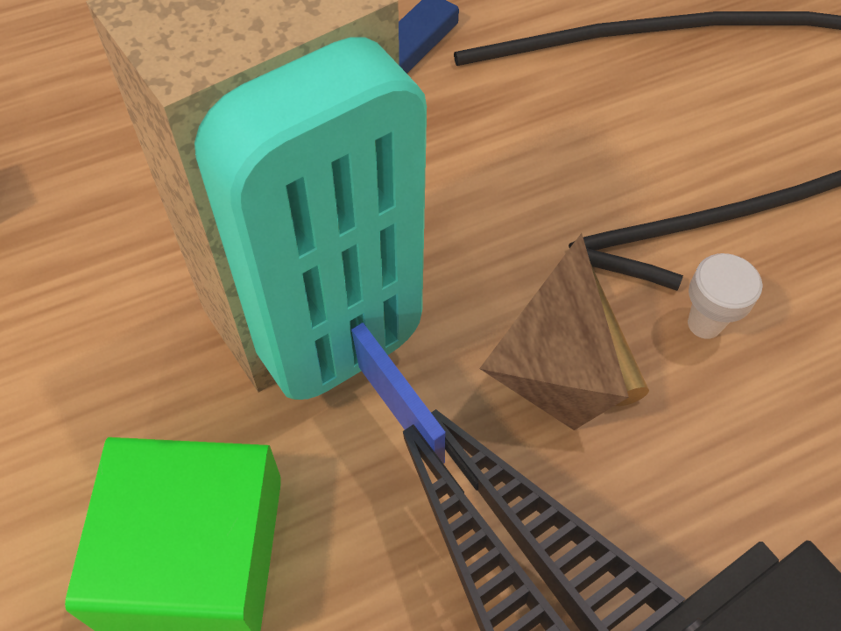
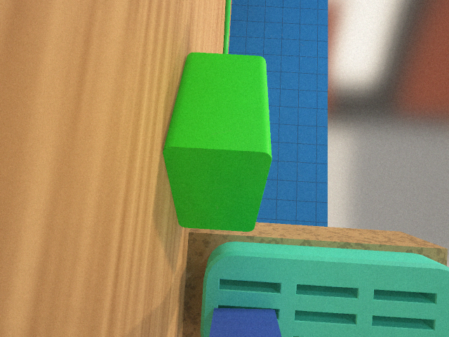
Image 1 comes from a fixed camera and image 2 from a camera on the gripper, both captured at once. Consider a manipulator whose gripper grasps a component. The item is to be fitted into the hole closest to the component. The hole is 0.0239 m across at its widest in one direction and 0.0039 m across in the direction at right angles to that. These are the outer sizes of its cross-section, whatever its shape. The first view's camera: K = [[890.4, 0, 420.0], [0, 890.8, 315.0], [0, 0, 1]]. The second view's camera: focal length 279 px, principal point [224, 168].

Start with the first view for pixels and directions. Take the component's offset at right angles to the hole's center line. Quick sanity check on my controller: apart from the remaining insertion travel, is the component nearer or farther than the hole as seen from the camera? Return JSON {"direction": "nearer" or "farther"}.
{"direction": "farther"}
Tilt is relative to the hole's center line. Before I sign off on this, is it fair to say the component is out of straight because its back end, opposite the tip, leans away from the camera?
Yes
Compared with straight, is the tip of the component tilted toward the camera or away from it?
The tip is tilted 2.1° toward the camera.
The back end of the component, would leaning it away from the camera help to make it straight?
No
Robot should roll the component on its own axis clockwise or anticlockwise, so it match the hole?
clockwise
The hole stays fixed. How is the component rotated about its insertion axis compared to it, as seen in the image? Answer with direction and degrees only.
counterclockwise 3.5 degrees
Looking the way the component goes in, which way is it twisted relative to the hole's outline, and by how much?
Counterclockwise, 3.5°
